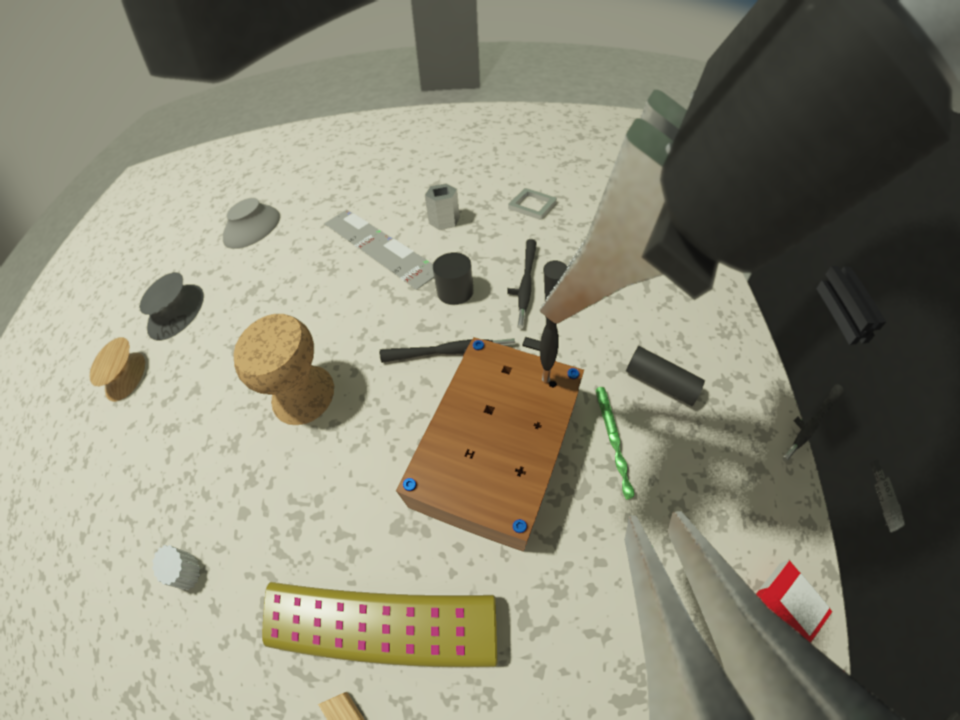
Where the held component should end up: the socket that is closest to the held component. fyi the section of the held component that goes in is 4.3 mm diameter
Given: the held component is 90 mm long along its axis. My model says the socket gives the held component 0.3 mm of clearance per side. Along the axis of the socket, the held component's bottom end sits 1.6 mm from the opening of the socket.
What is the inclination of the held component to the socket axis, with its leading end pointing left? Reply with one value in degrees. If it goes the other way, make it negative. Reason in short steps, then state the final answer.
Leading end at [546, 379]
50 mm back along its center line: [550, 328]
If it were straight, that would be at [554, 320]
The difference has a component of 2.6 px left
At about 2.22 px/mm, that's 2.6 / 2.22 = 1.2 mm
Its upper end leans asin(1.2 / 50) = 1° that way, so its leading end points right
Final answer: -1

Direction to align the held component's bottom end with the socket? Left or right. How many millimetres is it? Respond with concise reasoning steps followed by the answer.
Leading end at [546, 379], socket at [552, 384]
Gap along the axis ≈ 1.6 mm
Pushed straight in, it lands at [545, 380]
Its miss has a component of 7.3 px left
Scale that way ≈ 1.82 px/mm
Offset = 7.3 / 1.82 = 4.0 mm
Final answer: right, 4.0 mm

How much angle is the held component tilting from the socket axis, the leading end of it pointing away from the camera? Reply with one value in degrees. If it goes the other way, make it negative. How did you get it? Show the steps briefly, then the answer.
Leading end at [546, 379]
50 mm back along its center line: [550, 328]
If it were straight, that would be at [554, 320]
The difference has a component of 8.3 px closer to the camera
At about 1.7 px/mm, that's 8.3 / 1.7 = 4.9 mm
Its upper end leans asin(4.9 / 50) = 6° that way, so its leading end points farther from the camera
Final answer: 6
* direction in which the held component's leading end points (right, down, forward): [0.07, 0.50, 0.86]
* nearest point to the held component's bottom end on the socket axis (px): [552, 382]
